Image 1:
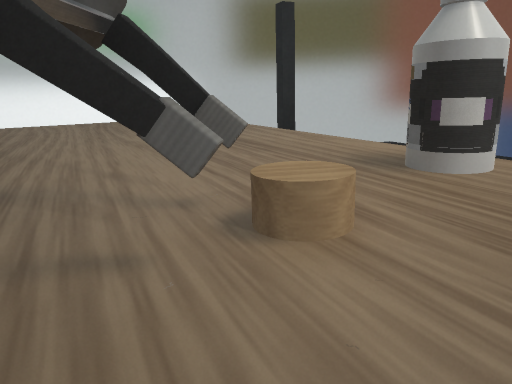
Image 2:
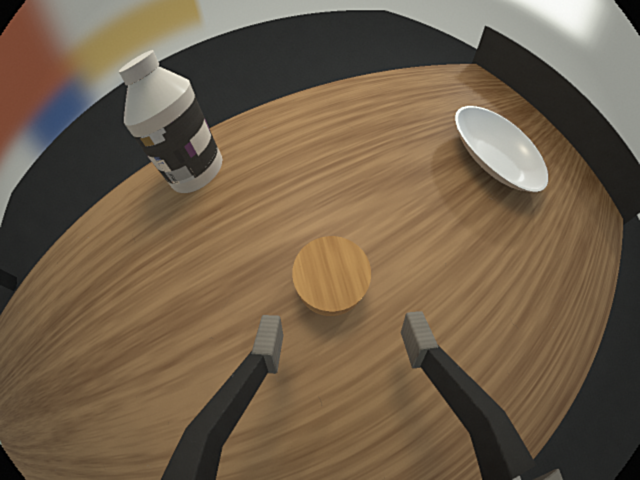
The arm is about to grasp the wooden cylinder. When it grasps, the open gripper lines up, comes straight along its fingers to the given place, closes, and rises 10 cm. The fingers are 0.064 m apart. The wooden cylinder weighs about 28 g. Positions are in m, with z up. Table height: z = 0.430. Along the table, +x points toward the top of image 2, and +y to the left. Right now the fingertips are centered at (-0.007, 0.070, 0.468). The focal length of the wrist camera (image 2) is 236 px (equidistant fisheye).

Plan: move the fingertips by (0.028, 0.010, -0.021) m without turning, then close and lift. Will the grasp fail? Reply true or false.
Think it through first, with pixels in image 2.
Open fingertips: (274, 284) and (374, 284)
Their height above the table: 0.017 m
Way in: clear.
The fingers overlap it by 0.019 m from their tips.
Width at the pads: 0.047 m
Once gripped, the pads press on it about 5° from head-on.
Weight: about 28 g
Center of mass: (331, 277)
The pads can hold that.
Answer: false

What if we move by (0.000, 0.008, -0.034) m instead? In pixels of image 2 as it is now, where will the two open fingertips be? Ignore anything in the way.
(278, 329) and (375, 328)

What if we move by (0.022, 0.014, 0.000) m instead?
(258, 285) and (374, 285)

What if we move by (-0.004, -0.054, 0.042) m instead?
(412, 324) and (530, 304)
